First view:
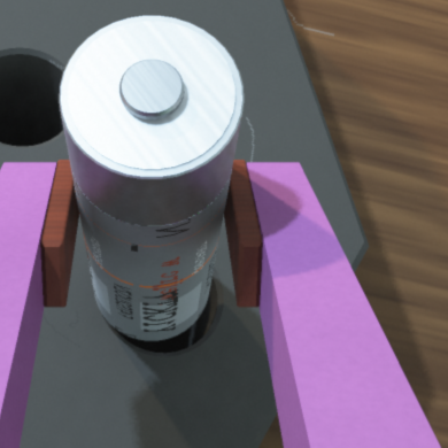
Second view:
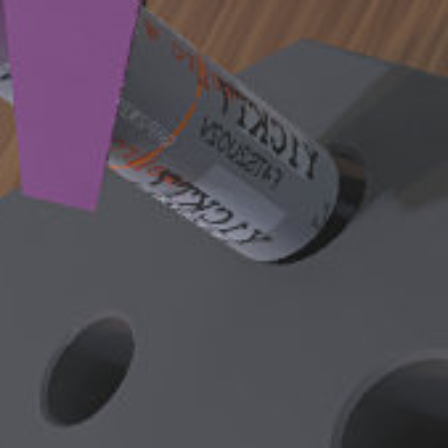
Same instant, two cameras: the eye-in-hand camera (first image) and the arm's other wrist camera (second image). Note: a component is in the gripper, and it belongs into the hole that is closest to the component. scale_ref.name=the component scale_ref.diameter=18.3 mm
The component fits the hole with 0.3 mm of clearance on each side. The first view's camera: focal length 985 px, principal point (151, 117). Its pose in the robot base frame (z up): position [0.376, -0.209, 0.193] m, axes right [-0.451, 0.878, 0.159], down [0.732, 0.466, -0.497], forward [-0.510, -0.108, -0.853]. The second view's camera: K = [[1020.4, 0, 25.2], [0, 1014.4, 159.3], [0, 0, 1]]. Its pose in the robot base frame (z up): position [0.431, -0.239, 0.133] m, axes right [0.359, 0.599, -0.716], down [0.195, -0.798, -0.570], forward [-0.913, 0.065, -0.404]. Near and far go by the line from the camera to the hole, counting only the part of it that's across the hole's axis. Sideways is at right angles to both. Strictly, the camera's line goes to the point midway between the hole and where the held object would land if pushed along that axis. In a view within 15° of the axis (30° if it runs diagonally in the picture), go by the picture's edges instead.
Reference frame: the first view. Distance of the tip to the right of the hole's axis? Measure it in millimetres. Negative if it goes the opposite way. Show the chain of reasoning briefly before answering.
Tip at (151, 283), hole at (161, 293)
Gap along the axis ≈ 3.8 mm
Pushed straight in, it lands at (147, 291)
Its miss has a component of 12.8 px to the left
Scale that way ≈ 6.23 px/mm
Offset = 12.8 / 6.23 = 2.1 mm
Answer: -2.1

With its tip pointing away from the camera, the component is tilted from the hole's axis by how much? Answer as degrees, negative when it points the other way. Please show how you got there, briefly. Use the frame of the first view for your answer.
Tip at (151, 283)
50 mm back along its center line: (151, 154)
If it were straight, that would be at (221, 129)
The difference has a component of 48.5 px nearer to the camera
At about 7.59 px/mm, that's 48.5 / 7.59 = 6.4 mm
Its back end leans asin(6.4 / 50) = 7° that way, so its tip points further from the camera
Answer: 7

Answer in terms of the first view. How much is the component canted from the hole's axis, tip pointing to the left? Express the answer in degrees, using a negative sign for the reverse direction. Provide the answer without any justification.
-7
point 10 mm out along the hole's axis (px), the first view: (172, 271)
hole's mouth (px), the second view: (303, 203)
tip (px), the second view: (281, 201)
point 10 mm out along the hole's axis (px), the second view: (258, 163)
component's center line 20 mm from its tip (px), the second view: (189, 135)
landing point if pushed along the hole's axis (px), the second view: (298, 216)

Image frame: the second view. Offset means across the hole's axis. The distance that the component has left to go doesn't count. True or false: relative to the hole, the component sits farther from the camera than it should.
False

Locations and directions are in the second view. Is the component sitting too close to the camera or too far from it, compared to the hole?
Too close
